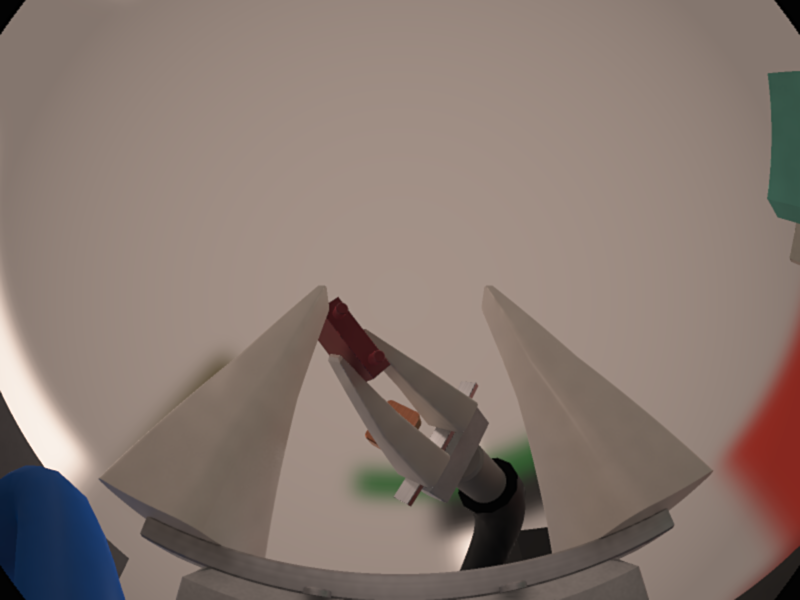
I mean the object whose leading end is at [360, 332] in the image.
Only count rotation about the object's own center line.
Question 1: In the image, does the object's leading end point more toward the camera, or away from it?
toward

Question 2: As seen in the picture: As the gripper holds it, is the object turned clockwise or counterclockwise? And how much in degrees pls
clockwise, 13°

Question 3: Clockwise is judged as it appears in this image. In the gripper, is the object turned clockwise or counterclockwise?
clockwise

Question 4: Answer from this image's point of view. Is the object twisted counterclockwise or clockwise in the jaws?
clockwise
